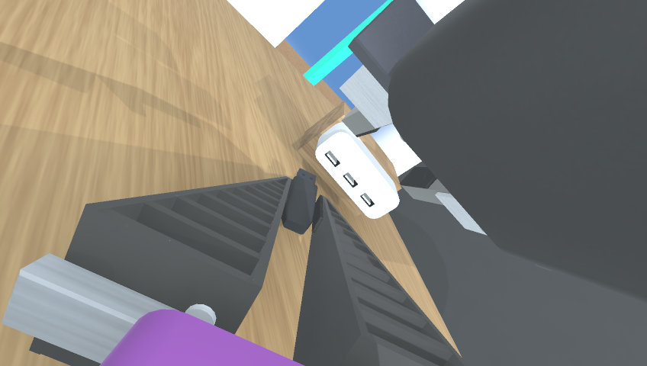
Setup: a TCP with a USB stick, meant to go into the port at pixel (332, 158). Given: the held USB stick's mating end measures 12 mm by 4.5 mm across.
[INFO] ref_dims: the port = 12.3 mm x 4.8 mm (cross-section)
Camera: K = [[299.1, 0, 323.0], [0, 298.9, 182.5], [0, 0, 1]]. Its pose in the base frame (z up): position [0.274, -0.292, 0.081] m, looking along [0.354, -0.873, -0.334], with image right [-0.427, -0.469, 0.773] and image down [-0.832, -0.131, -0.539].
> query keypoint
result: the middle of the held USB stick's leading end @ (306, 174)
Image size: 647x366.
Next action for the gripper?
Swing the USB stick's back end 7° nearer to the camera, pivoting on its tip. Roll it 22° clockwise, as seen from its back end. Move the USB stick 15.1 mm to the right and 3.3 mm nearer to the camera. Then guide it straight in.
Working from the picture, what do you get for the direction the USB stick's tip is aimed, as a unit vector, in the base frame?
[0.73, -0.68, 0.09]
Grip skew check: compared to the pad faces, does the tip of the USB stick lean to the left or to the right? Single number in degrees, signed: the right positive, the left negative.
-5
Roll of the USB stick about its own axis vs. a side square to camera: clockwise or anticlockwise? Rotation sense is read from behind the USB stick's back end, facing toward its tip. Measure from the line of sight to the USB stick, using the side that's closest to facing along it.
clockwise
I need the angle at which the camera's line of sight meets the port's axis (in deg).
23°
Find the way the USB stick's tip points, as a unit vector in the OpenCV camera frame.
[0.08, -0.56, 0.82]
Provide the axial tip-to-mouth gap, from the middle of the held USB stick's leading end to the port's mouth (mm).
25.0 mm
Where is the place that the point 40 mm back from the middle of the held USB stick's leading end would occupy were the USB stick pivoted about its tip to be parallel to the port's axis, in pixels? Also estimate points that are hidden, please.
(297, 207)
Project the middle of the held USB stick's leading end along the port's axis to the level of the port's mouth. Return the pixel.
(310, 159)
